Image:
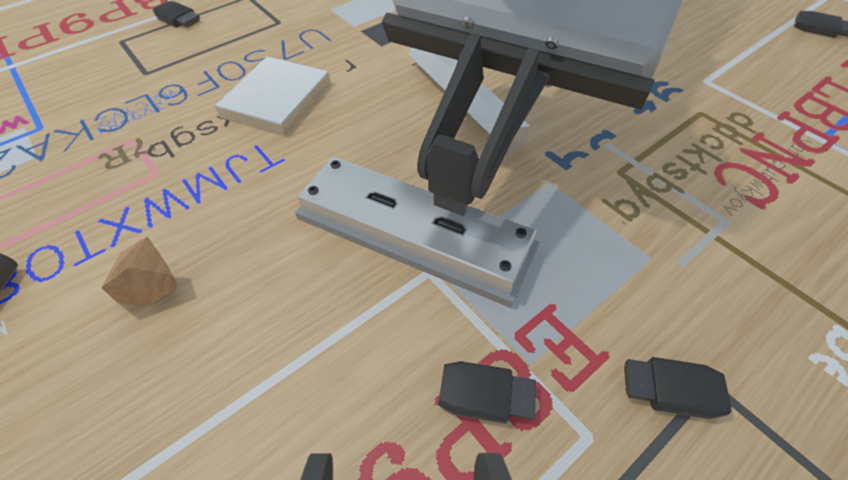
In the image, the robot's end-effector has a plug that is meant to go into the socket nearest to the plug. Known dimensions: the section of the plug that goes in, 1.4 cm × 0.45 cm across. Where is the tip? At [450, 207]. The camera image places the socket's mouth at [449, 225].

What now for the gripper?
It's lined up and straight, so guide it straight in.
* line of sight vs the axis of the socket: 38.4 degrees
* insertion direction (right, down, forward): [0.01, 0.60, 0.80]
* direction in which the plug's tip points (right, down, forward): [0.01, 0.60, 0.80]
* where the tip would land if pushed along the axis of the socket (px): [449, 225]
